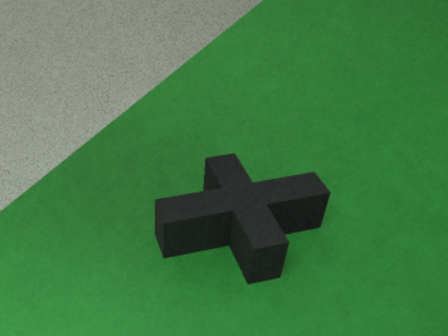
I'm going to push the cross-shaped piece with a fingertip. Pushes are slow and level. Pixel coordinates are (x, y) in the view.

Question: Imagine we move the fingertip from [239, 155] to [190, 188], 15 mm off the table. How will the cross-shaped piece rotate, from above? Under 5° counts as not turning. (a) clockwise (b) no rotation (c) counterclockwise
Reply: c
